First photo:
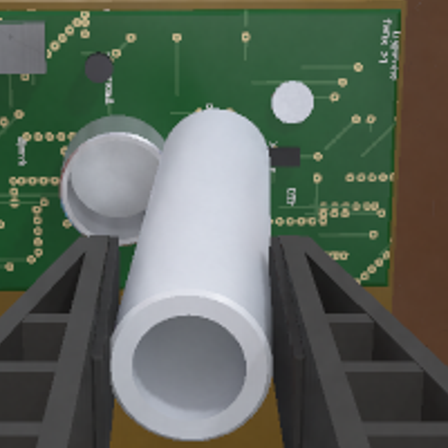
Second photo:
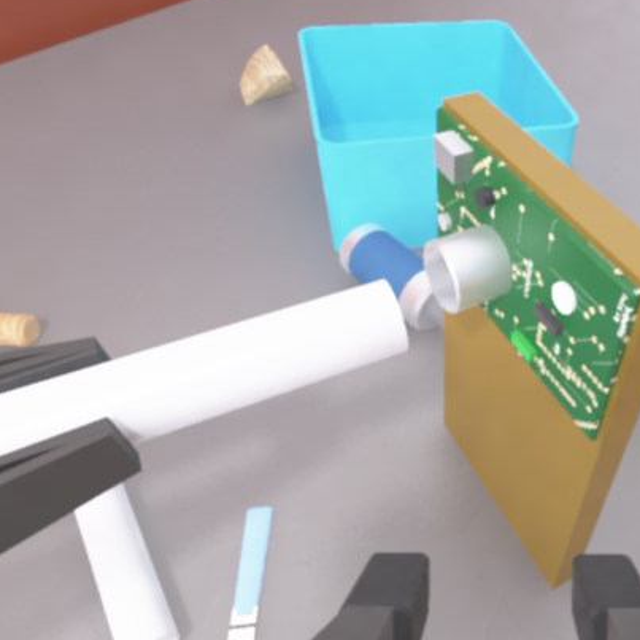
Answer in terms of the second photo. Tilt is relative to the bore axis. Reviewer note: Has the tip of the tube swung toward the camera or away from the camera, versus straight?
The tip has swung 6° toward the camera.

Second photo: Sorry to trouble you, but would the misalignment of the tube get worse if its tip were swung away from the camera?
No

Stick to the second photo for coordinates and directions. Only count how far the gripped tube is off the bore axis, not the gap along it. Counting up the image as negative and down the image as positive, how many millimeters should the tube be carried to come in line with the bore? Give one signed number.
-4.6 mm

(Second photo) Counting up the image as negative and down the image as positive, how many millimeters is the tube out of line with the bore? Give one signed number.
+4.6 mm

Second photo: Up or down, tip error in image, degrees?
Down 2°

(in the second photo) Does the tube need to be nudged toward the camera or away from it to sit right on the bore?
Away from it

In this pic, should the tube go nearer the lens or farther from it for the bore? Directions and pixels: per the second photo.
Farther
